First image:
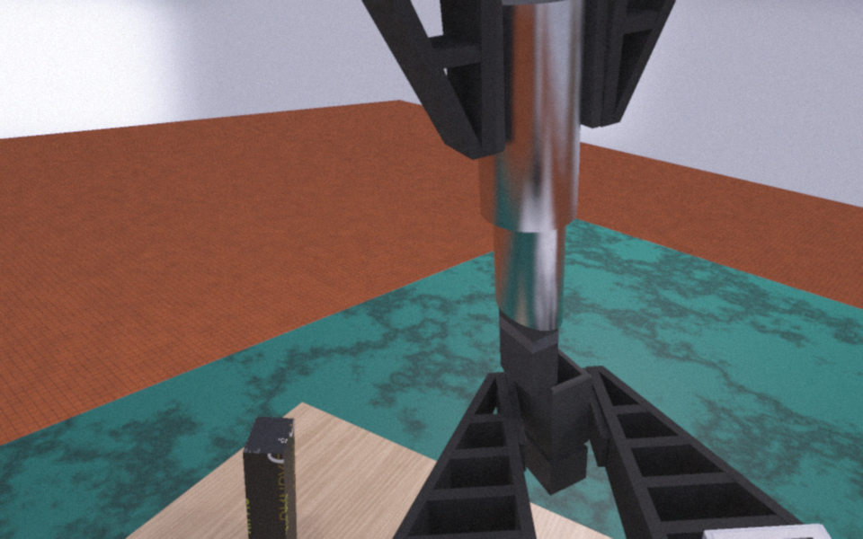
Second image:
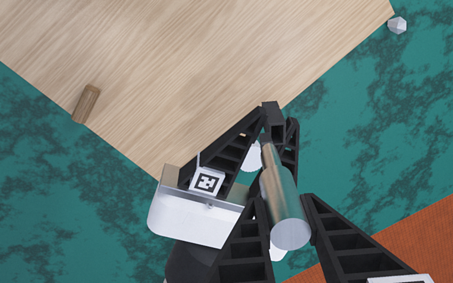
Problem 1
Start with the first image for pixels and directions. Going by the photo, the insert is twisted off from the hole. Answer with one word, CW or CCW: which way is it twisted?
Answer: CCW

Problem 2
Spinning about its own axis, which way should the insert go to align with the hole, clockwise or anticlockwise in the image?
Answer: It should go clockwise.

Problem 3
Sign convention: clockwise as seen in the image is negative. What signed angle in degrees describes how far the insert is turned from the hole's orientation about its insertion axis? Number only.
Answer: 3

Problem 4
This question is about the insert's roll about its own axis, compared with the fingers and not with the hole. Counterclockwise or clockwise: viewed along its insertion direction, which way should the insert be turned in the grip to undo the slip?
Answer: It should be turned clockwise in the grip.

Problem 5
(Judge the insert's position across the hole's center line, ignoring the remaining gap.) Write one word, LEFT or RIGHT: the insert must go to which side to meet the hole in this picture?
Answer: RIGHT

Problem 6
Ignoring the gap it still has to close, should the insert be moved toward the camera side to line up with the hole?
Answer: No

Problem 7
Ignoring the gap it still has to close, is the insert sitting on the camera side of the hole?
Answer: Yes
